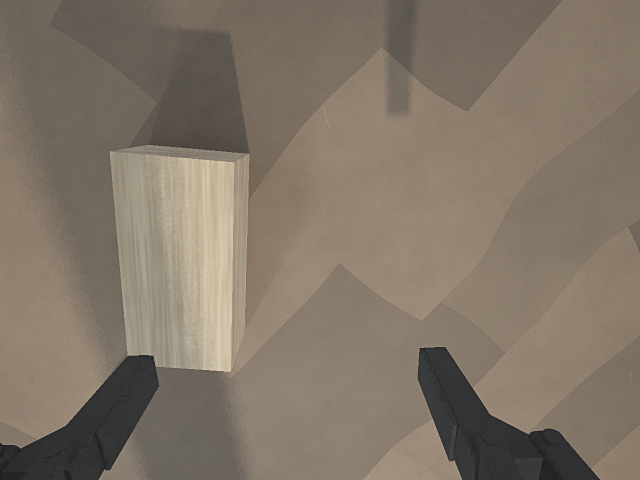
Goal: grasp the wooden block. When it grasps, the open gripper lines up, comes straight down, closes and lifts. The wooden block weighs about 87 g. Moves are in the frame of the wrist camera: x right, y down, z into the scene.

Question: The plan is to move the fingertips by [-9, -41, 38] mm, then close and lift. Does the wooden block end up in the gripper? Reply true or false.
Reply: false

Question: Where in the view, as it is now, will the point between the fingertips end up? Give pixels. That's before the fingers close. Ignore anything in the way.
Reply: [274, 249]

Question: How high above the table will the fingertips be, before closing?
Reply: 13 mm

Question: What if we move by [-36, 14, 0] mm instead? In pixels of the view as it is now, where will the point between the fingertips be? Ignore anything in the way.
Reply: [186, 406]

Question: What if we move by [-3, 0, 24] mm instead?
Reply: [284, 347]

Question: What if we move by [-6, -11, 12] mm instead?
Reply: [273, 327]

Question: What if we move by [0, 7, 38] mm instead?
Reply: [294, 353]

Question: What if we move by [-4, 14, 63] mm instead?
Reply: [289, 352]

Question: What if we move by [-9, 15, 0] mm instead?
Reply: [263, 409]

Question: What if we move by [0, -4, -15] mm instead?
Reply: [283, 369]

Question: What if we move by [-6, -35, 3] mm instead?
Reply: [272, 269]
